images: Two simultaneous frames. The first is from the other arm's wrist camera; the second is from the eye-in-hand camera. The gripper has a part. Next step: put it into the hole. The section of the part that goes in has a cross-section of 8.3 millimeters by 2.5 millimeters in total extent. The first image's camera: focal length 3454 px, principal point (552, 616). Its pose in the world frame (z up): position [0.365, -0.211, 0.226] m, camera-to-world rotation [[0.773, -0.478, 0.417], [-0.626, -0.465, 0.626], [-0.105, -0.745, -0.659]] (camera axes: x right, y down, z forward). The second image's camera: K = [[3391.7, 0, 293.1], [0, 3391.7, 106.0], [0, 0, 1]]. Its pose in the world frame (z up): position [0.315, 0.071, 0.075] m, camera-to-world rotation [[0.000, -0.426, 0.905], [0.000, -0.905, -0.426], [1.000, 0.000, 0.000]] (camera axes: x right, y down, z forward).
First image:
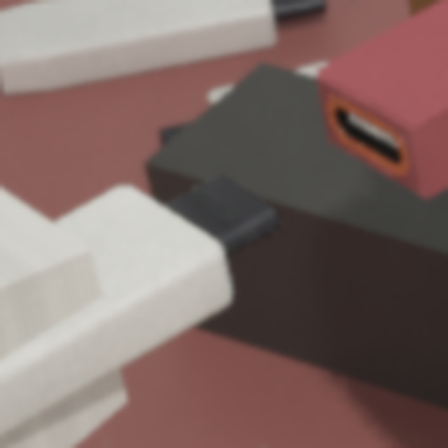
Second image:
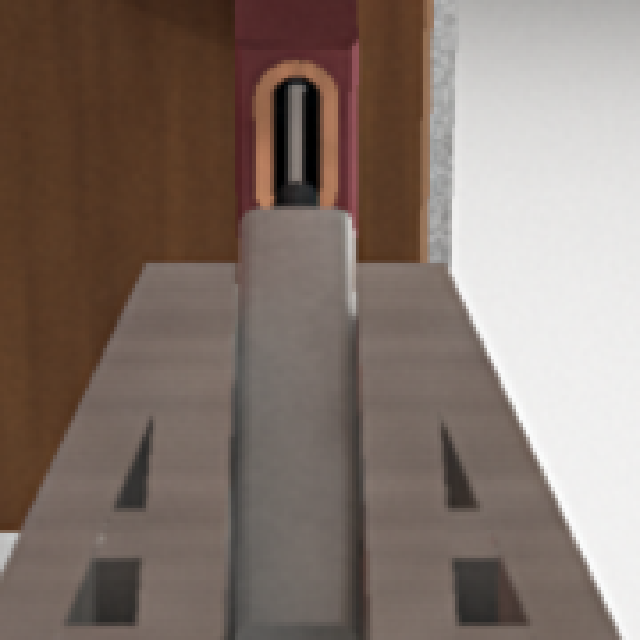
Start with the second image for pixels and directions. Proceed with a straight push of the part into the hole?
Yes. It's lined up and straight, so slide it straight in.
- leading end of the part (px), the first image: (250, 201)
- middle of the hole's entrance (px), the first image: (368, 135)
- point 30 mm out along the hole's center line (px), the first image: (63, 308)
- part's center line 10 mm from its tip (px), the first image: (148, 259)
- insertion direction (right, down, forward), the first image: [0.75, -0.50, 0.44]
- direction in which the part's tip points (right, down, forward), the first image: [0.75, -0.50, 0.44]
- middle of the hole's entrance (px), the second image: (296, 143)
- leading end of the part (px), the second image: (296, 248)
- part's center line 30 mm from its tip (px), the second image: (296, 582)
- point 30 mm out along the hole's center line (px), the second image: (296, 438)
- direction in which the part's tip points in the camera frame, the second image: [0.00, -0.46, 0.89]
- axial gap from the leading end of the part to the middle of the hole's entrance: 1.19 cm
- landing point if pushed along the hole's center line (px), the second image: (296, 142)
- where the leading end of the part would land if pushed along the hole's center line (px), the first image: (367, 135)
